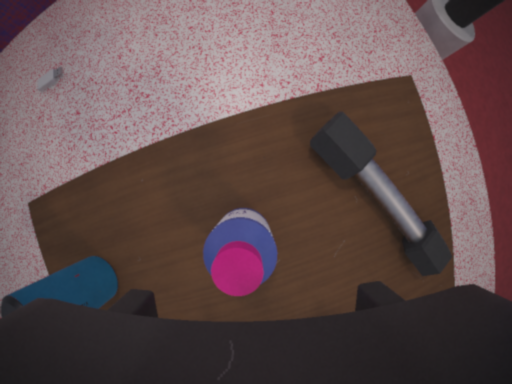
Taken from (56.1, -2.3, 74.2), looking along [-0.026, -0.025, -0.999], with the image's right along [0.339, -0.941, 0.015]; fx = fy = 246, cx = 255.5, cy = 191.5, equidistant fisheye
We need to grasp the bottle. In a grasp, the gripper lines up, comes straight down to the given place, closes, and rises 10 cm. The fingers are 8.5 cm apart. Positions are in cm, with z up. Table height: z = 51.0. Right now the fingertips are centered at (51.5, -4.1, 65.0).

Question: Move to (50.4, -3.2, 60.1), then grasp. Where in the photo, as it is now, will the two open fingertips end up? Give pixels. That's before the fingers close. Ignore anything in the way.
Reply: (167, 277) and (304, 275)

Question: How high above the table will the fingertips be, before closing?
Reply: 9.1 cm

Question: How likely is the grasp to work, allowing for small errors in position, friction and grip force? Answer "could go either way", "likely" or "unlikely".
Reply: could go either way

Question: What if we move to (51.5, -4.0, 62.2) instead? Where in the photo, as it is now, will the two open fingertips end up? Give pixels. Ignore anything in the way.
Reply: (174, 280) and (333, 275)

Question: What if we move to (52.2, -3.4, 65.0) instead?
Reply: (145, 284) and (348, 279)

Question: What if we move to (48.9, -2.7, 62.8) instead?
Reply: (140, 312) and (294, 315)

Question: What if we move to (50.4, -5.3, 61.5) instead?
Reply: (195, 299) and (342, 292)

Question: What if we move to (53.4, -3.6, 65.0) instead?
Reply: (156, 263) and (363, 255)

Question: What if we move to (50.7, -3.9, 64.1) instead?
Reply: (157, 307) and (336, 303)

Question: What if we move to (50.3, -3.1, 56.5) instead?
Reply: (181, 262) and (293, 260)

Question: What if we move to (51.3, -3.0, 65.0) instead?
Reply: (134, 297) and (331, 296)
